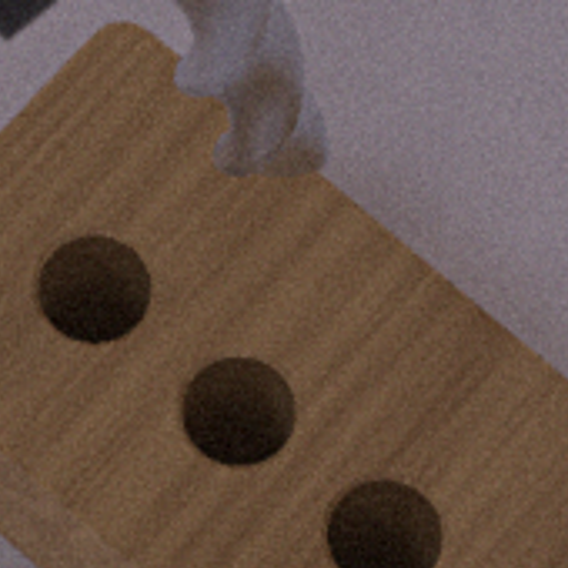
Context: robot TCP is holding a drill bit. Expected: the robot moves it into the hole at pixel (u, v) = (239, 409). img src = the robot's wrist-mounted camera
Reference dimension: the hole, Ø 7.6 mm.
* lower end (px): (272, 151)
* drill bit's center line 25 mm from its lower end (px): (226, 34)
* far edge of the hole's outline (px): (249, 355)
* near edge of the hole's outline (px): (229, 463)
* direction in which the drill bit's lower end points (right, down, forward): [0.17, 0.01, 0.99]
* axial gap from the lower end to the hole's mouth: 15.1 mm
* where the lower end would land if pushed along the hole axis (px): (255, 242)

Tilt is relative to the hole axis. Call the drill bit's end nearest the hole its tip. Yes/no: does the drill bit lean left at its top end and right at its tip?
yes

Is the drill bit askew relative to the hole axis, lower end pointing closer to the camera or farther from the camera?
farther

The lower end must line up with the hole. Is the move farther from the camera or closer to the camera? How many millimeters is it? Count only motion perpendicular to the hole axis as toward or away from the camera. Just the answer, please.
closer, 11.6 mm

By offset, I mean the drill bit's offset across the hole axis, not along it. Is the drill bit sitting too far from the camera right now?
Yes
